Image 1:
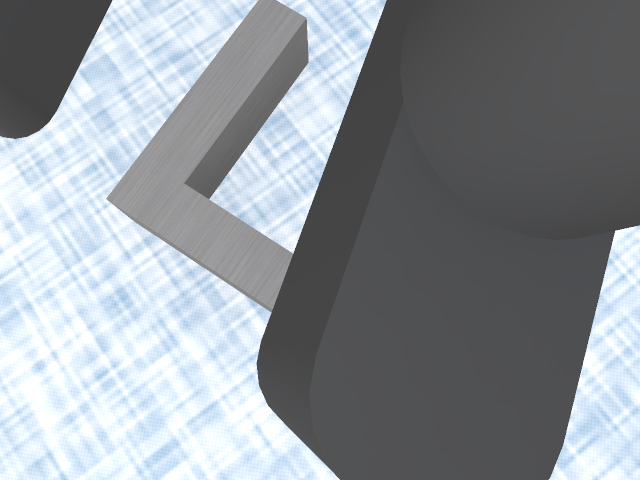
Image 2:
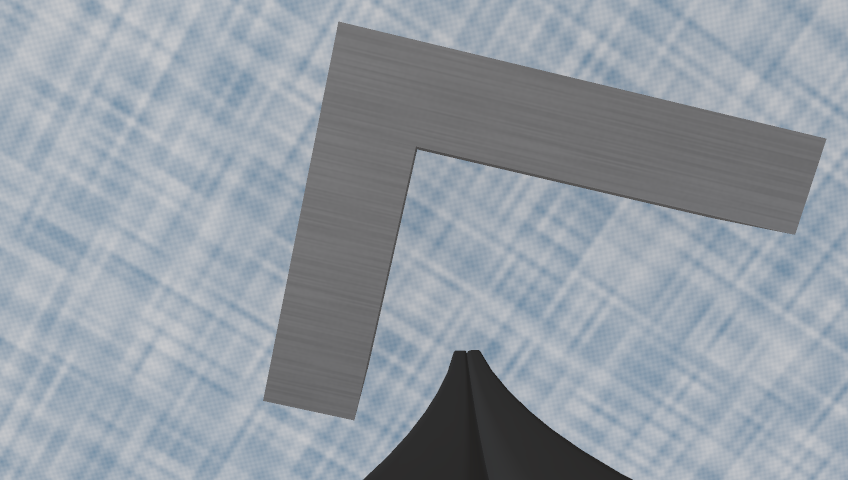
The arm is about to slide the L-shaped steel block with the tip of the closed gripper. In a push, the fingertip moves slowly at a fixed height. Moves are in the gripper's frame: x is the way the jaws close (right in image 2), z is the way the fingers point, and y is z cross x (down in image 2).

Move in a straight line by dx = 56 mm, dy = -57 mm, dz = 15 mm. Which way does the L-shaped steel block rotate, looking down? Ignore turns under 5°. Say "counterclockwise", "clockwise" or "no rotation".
counterclockwise

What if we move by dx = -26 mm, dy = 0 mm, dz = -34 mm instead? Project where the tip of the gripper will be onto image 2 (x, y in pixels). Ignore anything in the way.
(340, 470)

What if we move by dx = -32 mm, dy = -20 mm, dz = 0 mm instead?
(326, 289)
